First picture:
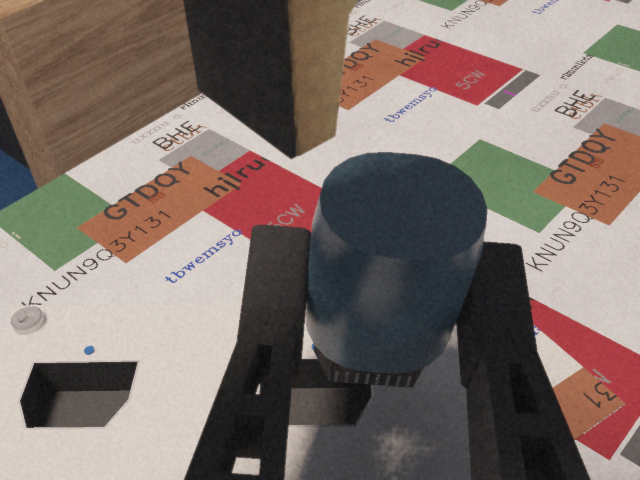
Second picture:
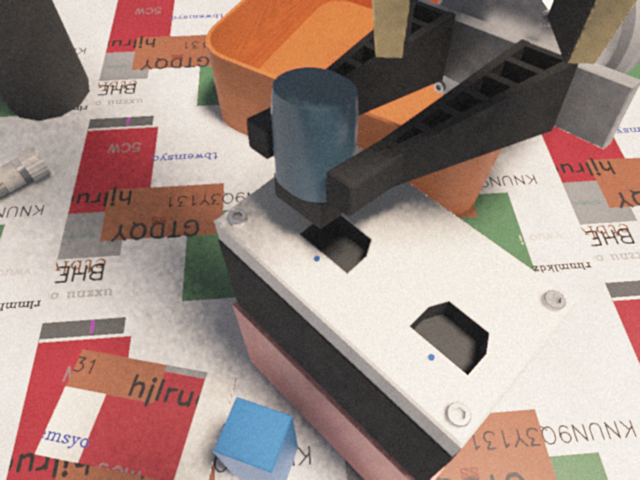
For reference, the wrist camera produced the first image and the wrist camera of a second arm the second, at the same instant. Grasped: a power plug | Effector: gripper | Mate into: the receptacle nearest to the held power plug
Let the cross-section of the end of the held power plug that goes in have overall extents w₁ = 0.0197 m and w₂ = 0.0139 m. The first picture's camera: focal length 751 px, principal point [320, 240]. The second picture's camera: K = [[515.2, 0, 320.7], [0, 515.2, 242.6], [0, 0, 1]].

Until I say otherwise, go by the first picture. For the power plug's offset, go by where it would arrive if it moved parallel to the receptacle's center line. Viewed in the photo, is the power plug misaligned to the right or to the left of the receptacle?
Right
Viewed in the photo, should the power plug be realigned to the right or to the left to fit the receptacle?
Left
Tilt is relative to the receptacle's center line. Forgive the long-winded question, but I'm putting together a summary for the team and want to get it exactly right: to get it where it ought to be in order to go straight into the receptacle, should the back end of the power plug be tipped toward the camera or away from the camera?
Away
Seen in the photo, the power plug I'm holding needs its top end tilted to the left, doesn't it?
Yes
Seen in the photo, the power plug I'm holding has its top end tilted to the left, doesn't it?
No
